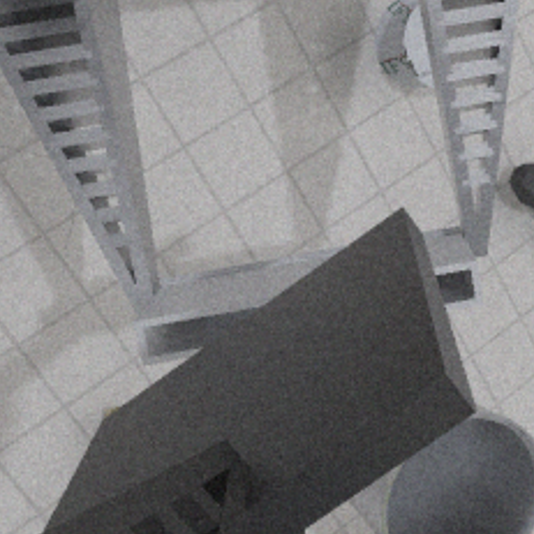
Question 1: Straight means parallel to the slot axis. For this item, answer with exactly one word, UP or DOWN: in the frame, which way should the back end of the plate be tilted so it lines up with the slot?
UP
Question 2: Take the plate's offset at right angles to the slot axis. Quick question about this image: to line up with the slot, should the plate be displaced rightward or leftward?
It should be displaced rightward.
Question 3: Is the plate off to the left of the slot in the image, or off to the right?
It's off to the left.
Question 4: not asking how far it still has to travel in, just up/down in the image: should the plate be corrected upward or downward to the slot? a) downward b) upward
a
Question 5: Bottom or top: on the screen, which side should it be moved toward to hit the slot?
bottom
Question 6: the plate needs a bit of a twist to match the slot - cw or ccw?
cw
